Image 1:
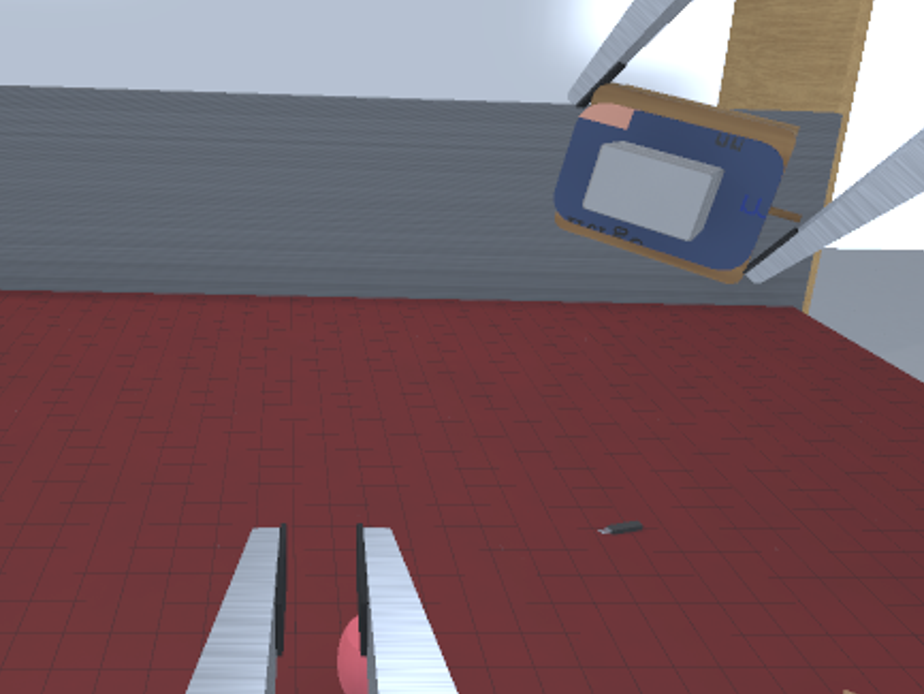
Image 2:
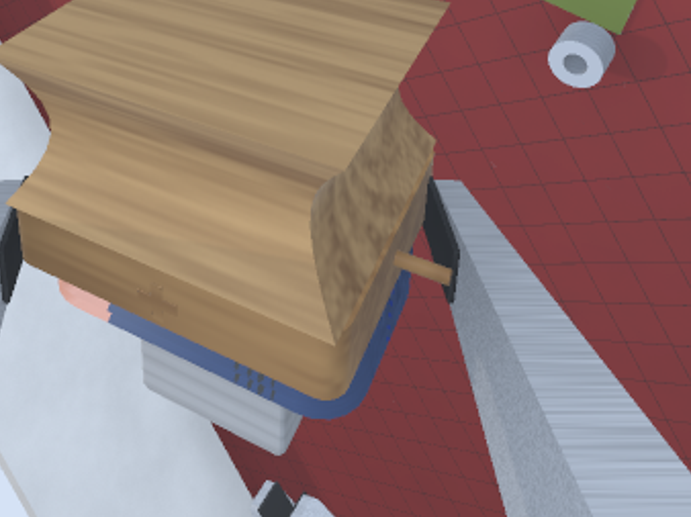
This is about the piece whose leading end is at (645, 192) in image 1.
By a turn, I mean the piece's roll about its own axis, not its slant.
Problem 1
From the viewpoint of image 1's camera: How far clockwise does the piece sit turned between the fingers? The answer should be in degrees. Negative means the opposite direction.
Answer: -29
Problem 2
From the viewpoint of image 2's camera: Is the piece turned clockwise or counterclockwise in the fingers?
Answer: Clockwise
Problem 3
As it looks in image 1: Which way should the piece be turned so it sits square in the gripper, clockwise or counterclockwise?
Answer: Clockwise
